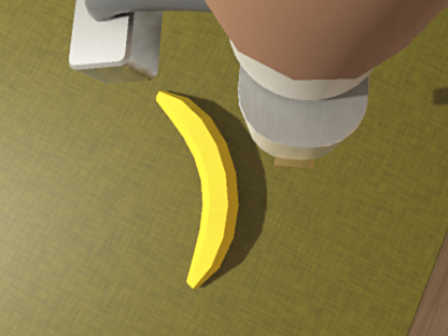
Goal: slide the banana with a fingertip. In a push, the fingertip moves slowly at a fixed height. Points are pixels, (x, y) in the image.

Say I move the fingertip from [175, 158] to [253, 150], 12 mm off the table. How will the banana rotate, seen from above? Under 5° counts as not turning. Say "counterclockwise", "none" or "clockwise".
clockwise

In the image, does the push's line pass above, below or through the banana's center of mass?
Above it

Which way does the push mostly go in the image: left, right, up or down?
right
